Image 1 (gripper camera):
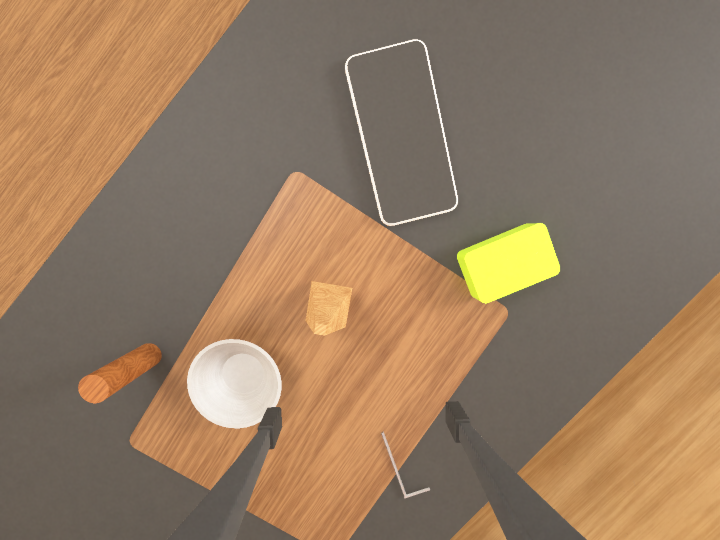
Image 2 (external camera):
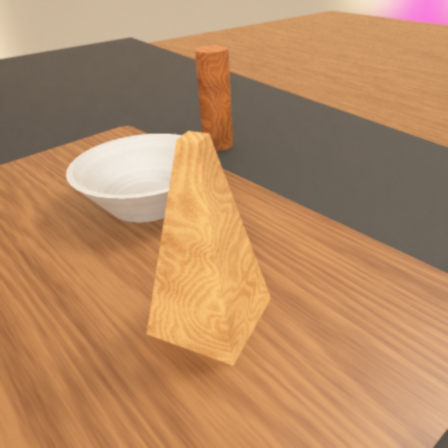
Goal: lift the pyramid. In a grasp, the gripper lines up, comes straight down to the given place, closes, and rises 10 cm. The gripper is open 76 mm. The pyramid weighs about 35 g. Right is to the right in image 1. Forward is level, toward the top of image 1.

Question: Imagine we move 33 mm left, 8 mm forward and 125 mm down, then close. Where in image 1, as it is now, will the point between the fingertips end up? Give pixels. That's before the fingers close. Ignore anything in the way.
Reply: (320, 322)

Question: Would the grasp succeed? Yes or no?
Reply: Yes

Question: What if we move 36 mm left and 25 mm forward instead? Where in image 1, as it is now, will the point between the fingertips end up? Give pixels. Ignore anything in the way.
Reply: (283, 363)

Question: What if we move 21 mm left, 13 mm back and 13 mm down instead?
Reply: (320, 424)
